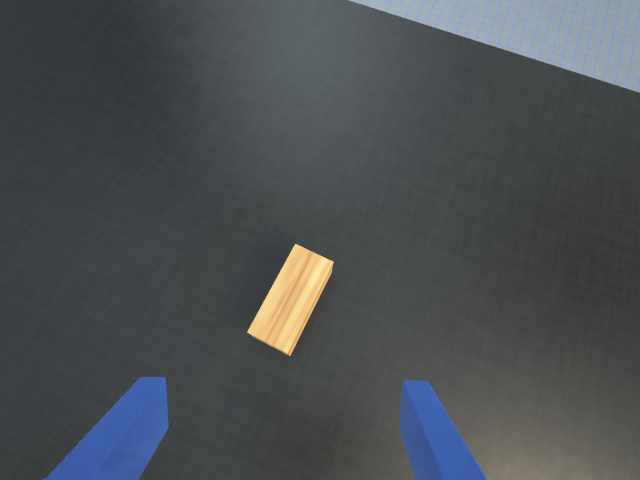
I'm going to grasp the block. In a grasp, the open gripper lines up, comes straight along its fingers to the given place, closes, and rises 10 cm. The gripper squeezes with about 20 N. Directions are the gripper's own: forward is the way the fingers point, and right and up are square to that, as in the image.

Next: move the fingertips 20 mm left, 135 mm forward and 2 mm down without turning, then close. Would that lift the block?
Yes

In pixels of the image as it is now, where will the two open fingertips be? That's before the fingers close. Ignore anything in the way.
(210, 292) and (331, 295)
